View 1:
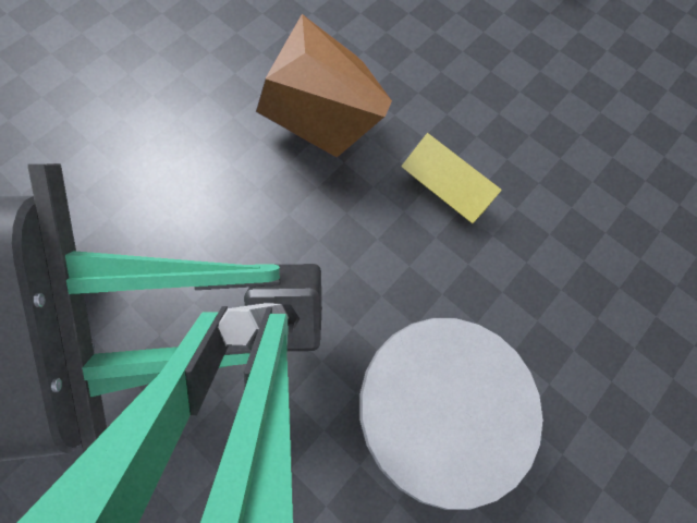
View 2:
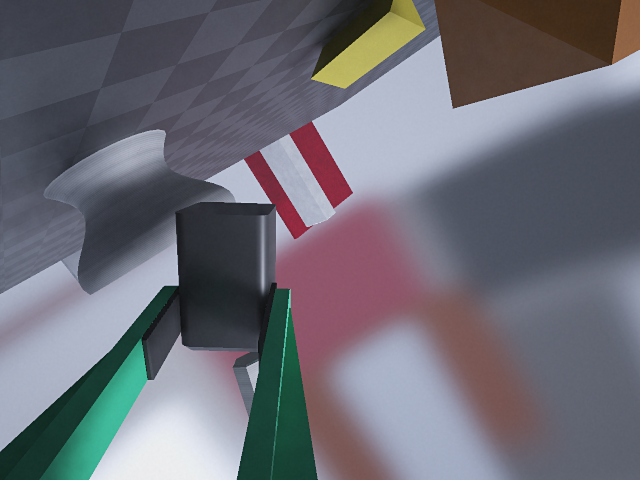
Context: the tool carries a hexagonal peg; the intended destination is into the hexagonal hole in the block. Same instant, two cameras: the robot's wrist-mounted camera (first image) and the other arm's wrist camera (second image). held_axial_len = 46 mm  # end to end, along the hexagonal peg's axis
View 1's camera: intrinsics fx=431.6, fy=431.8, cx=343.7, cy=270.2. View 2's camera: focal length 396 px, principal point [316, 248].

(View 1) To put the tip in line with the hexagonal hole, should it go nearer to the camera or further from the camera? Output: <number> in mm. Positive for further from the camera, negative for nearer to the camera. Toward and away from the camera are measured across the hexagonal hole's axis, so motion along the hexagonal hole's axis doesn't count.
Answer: 2.8
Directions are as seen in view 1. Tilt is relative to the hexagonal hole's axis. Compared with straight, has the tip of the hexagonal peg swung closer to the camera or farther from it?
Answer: farther
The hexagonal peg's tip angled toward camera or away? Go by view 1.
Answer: away
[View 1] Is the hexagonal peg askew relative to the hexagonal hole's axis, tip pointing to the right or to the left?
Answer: Right
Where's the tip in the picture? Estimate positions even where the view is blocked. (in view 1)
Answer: [273, 317]
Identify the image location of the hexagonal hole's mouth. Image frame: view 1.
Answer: [282, 319]
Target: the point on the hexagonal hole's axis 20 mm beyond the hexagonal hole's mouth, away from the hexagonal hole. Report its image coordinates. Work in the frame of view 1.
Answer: [276, 339]
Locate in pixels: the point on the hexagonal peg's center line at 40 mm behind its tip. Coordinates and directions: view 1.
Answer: [243, 326]
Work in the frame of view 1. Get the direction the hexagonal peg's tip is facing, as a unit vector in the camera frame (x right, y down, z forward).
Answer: [0.06, 0.04, 1.00]
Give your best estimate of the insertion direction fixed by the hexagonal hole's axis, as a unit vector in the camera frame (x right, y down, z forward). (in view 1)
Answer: [-0.03, -0.25, 0.97]
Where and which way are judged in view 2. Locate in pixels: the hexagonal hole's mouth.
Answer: [237, 333]
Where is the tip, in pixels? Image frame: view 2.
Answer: [247, 358]
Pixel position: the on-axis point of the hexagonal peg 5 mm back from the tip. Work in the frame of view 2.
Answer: [252, 371]
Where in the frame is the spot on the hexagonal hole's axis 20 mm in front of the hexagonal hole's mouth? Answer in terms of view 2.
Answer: [238, 384]
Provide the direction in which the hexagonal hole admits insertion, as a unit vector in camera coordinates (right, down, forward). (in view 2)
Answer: [0.03, -0.97, -0.22]
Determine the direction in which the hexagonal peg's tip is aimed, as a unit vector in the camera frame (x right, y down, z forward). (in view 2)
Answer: [-0.27, -0.95, -0.14]
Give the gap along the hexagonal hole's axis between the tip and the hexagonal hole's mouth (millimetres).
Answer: 8.1 mm
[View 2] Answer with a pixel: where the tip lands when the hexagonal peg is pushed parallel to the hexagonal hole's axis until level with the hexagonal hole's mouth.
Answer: [247, 336]
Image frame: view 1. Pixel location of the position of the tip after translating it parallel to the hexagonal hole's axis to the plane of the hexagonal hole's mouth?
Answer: [275, 310]
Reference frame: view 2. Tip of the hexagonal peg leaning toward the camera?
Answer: No
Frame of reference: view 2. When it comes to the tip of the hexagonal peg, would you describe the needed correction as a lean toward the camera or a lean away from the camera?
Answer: Toward
